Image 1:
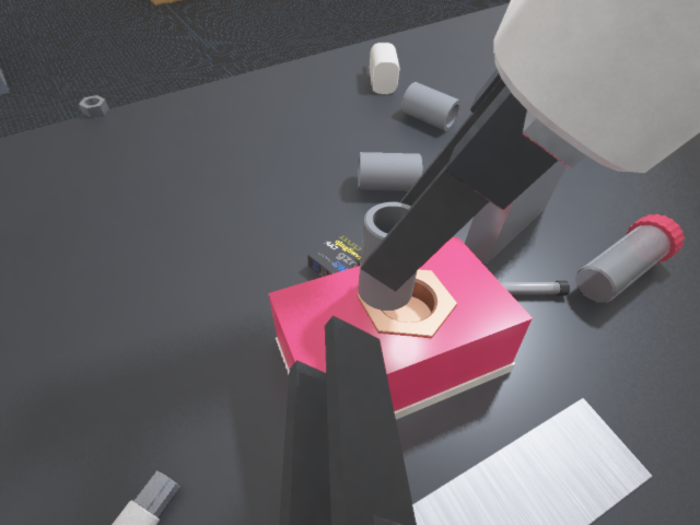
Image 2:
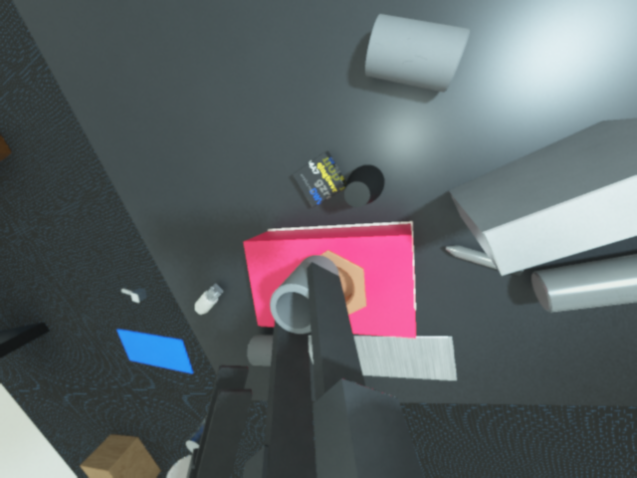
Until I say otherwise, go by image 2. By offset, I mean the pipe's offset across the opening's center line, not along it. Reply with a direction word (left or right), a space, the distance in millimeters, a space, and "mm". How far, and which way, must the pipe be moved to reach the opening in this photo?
right 9 mm
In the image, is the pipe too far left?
Yes
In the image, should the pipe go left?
No
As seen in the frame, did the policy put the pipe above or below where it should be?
Above
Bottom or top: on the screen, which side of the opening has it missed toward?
top
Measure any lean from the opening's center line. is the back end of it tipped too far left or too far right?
right
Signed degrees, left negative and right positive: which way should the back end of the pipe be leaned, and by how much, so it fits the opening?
-3.0°
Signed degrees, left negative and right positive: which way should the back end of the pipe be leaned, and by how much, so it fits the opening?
-3.0°
